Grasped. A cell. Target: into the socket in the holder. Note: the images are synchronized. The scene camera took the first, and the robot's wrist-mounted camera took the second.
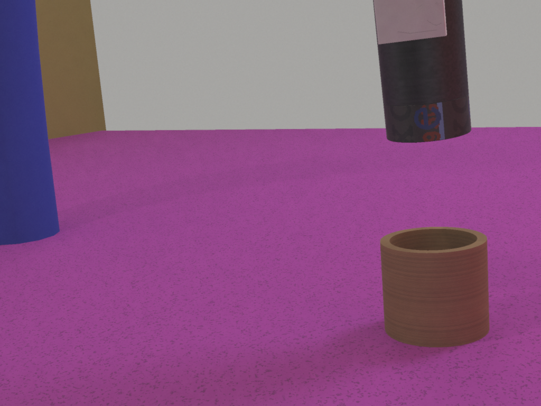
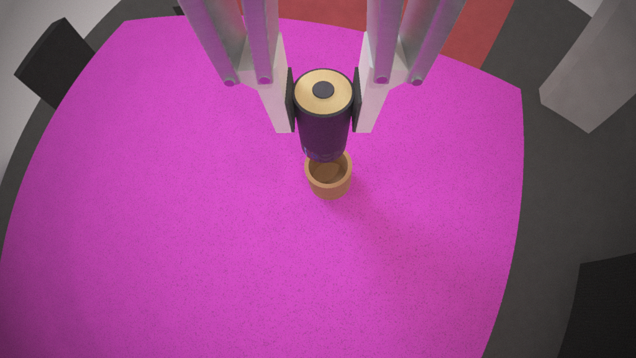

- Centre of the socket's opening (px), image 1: [432, 239]
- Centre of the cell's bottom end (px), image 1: [428, 134]
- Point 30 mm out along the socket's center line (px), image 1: [429, 166]
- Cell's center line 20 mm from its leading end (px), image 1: [424, 84]
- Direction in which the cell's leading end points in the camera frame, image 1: [0.14, 0.96, 0.24]
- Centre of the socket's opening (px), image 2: [328, 165]
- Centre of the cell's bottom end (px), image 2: [323, 142]
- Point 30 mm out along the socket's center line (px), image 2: [326, 149]
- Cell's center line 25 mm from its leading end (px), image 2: [323, 124]
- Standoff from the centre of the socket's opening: 42.4 mm
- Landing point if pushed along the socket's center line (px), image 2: [326, 165]
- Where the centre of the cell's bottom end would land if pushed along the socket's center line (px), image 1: [432, 238]
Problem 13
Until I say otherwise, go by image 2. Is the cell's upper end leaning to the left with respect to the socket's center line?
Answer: No
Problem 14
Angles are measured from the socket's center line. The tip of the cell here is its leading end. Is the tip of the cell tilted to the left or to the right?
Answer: The tip is tilted to the left.
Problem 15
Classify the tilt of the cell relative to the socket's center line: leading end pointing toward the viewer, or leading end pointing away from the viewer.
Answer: Away
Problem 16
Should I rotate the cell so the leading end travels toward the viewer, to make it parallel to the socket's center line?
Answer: Yes
